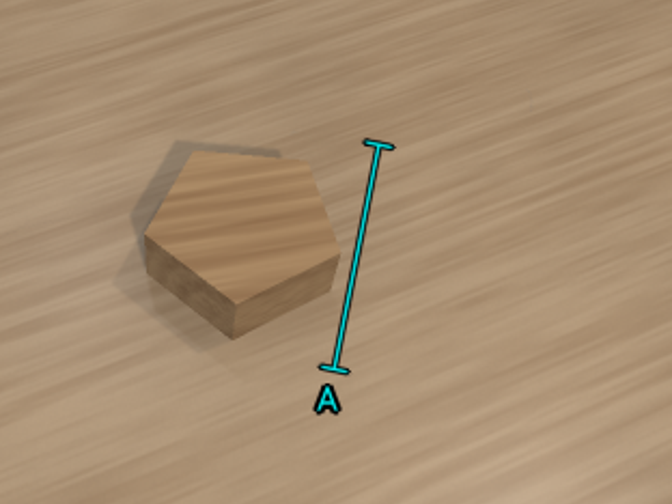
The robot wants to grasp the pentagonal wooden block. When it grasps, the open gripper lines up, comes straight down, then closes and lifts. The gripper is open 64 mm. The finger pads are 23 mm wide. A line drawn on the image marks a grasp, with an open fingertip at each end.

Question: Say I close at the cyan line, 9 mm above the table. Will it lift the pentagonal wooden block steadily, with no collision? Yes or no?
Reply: No
